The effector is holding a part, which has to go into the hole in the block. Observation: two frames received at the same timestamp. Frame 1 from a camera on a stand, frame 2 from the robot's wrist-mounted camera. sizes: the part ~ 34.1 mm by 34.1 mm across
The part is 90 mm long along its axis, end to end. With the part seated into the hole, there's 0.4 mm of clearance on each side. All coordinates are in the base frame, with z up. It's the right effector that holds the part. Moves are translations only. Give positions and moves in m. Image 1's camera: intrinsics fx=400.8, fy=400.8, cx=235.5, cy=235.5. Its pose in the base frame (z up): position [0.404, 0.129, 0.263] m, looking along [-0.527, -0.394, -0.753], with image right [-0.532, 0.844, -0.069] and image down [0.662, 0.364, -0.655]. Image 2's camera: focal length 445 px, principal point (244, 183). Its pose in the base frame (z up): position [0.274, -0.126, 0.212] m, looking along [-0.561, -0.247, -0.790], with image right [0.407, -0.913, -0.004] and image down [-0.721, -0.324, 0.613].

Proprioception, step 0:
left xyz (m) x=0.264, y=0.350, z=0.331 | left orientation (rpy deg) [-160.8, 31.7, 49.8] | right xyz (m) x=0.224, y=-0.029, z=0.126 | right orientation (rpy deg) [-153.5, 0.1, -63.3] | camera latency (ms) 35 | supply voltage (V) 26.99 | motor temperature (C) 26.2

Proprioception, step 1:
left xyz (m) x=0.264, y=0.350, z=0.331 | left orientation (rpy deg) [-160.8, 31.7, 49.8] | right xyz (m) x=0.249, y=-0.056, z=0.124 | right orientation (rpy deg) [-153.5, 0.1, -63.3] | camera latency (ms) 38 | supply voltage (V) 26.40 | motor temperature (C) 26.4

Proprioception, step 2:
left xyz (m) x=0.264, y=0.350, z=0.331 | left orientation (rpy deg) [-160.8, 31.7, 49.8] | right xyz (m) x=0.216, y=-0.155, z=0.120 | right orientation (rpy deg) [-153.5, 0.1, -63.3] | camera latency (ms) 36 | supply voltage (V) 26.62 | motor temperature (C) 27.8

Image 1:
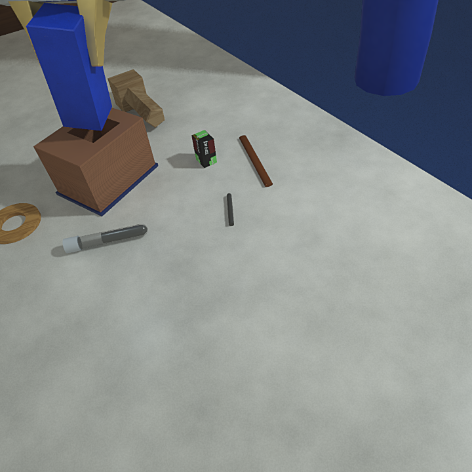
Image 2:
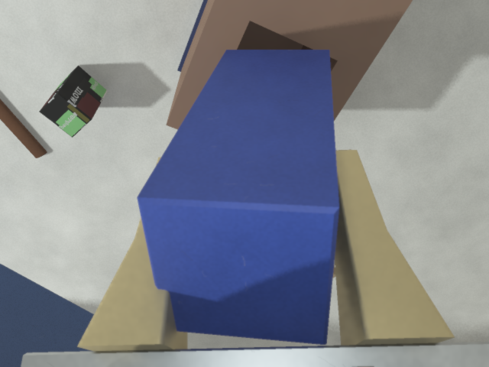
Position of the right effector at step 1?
x=0.249, y=-0.056, z=0.124

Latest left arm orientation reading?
[-160.8, 31.7, 49.8]

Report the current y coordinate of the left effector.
0.350
